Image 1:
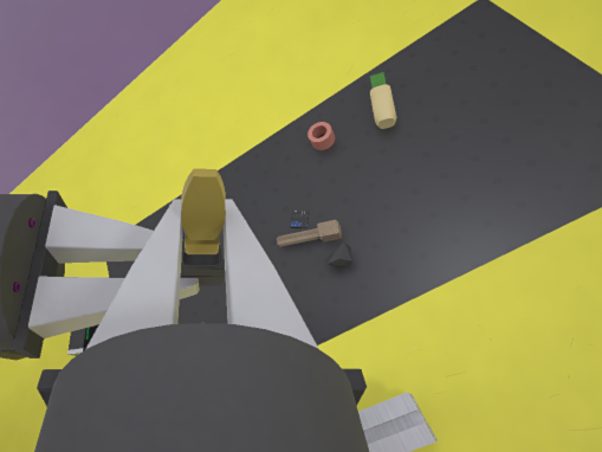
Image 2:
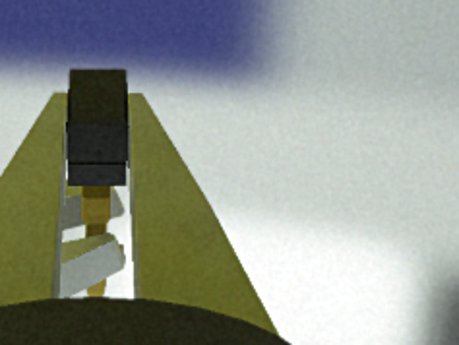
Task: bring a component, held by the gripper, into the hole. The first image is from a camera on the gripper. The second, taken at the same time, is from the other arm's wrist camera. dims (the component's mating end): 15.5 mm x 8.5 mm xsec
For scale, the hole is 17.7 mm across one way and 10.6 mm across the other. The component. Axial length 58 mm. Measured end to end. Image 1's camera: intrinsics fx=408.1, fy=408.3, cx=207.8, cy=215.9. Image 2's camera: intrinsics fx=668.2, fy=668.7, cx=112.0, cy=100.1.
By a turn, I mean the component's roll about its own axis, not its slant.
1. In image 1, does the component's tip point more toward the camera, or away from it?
away
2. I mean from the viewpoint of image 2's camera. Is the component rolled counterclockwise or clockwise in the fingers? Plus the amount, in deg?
0.0°
